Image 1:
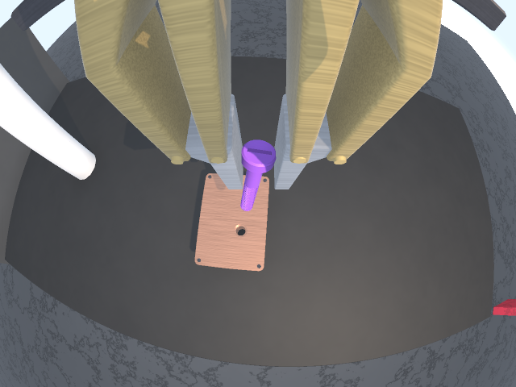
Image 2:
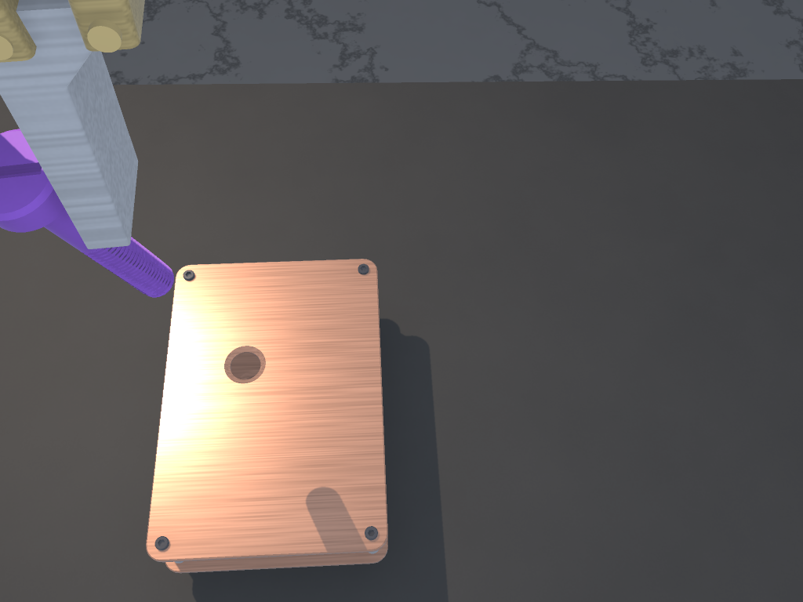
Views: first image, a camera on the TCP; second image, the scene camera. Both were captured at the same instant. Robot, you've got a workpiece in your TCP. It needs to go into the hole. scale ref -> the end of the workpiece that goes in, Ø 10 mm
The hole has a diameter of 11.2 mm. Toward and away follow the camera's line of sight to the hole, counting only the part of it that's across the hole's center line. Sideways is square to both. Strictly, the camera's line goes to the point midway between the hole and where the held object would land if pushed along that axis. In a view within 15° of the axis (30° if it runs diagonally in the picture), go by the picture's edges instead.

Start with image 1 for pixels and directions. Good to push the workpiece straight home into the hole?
No. Tilt the workpiece's top 9° to the left and 11° toward the bottom of the picture, pivoting on its tip. Move the workpiece 11 mm to the left and 8 mm toward the bottom of the picture. Then push it straight in.
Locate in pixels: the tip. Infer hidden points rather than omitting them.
(246, 205)
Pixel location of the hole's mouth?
(240, 230)
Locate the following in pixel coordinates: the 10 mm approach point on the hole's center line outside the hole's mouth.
(239, 229)
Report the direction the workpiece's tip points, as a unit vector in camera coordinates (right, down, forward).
[-0.15, 0.49, 0.86]
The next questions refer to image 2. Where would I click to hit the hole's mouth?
(245, 364)
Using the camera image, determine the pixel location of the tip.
(157, 280)
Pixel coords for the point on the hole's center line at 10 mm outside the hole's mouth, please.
(240, 353)
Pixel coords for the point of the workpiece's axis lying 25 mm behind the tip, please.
(113, 248)
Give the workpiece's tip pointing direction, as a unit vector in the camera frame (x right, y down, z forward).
[0.11, 0.28, 0.95]
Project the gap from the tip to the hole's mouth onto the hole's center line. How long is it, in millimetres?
78 mm
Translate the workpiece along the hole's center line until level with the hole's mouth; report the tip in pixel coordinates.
(216, 388)
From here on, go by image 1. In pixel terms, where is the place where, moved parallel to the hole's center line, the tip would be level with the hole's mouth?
(250, 223)
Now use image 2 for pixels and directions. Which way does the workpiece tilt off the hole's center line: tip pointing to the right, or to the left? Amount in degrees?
Right, 12°
